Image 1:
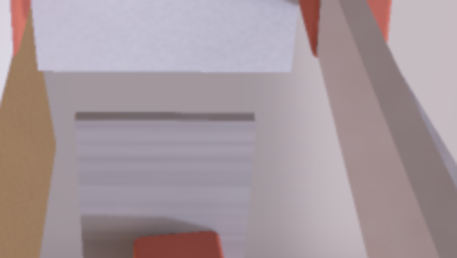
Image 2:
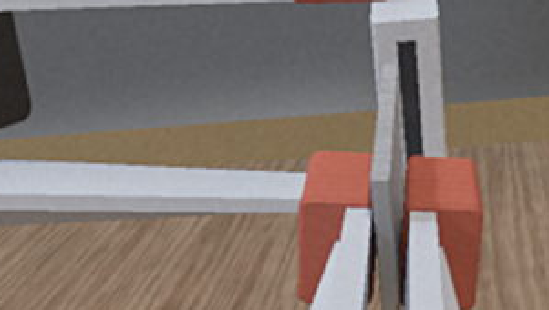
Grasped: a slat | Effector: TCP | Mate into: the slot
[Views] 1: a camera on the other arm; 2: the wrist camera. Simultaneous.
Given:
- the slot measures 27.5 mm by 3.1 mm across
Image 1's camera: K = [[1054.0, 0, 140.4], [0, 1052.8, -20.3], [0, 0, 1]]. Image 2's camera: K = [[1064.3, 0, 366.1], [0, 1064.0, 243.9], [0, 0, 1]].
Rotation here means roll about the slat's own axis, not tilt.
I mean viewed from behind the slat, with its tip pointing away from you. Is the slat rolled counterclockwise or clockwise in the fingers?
Counterclockwise
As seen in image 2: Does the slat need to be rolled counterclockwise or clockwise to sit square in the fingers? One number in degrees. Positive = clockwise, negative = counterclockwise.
6
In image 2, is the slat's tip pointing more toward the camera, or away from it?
Away
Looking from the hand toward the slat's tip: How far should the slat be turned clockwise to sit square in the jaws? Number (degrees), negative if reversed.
6
